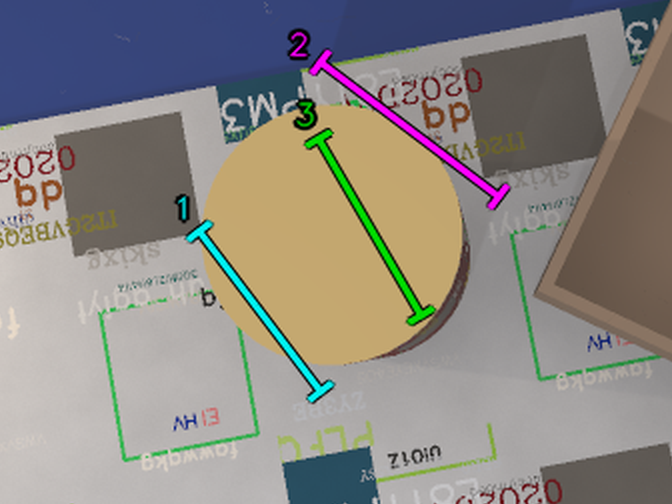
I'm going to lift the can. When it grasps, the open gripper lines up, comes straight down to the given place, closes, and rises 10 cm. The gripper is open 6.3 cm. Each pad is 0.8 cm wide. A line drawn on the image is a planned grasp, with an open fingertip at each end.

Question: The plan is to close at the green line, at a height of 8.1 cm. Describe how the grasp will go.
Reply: A finger hits the can on the way in.
